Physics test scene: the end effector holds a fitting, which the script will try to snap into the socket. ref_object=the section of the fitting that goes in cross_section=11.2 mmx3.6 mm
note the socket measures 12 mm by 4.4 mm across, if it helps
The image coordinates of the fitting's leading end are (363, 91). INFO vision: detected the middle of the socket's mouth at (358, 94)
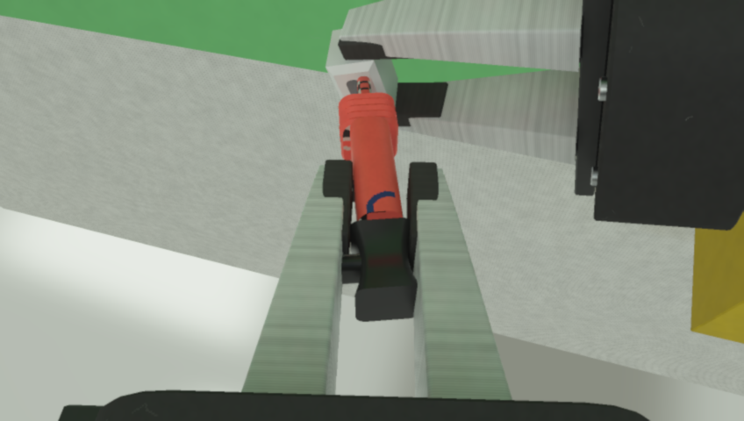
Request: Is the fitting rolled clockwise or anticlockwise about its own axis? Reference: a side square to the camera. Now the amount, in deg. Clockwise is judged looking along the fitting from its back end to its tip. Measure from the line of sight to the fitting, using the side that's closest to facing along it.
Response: 5 deg clockwise
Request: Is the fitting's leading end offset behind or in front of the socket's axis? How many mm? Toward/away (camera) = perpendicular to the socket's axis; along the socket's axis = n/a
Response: 3 mm in front
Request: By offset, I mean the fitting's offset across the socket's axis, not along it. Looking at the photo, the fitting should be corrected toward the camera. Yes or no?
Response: No
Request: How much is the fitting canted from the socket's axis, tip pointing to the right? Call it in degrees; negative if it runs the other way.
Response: -9
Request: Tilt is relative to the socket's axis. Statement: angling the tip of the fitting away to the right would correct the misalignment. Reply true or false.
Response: true
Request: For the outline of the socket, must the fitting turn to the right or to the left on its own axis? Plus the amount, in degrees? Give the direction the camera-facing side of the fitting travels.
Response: 16 deg left
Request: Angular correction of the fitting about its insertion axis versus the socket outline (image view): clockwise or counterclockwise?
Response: counterclockwise
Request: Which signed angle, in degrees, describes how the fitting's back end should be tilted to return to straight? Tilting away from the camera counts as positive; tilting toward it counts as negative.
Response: +11°
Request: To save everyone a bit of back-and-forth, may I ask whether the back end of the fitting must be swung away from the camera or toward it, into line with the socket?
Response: Away
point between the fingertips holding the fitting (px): (380, 180)
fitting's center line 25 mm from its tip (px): (370, 154)
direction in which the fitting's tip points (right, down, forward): [-0.08, -0.78, 0.62]
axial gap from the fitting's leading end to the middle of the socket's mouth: 1 mm
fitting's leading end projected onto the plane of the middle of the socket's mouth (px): (364, 88)
